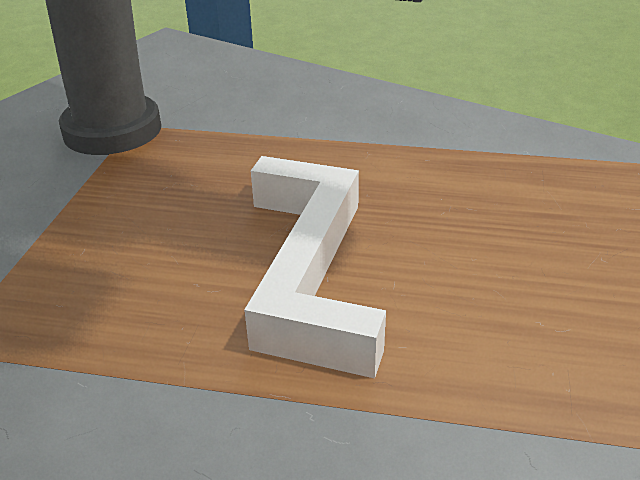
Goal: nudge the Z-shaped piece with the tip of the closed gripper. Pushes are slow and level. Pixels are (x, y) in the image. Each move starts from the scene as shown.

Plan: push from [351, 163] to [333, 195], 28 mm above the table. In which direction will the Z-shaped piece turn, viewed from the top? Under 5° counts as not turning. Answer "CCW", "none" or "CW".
none

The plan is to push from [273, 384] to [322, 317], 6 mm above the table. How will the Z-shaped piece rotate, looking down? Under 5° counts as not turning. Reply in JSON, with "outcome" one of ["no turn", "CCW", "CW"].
{"outcome": "CCW"}

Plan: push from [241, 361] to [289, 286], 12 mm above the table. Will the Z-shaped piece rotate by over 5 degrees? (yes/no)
no

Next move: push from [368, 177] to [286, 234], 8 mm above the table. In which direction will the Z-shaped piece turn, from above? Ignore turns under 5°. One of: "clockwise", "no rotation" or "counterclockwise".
counterclockwise

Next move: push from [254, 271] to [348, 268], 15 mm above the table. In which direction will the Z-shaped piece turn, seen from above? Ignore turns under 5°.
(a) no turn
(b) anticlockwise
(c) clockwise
b

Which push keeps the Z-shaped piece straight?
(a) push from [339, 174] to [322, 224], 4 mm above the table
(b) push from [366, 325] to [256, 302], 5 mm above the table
(a)

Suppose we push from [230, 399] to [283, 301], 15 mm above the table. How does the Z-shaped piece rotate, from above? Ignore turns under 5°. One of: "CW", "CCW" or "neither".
neither

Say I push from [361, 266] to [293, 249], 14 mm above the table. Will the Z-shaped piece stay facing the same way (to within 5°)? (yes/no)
yes

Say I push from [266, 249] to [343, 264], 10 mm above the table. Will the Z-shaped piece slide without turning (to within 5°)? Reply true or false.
true

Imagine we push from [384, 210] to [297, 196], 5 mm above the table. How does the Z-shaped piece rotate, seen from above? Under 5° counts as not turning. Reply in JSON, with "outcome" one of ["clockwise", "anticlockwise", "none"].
{"outcome": "anticlockwise"}
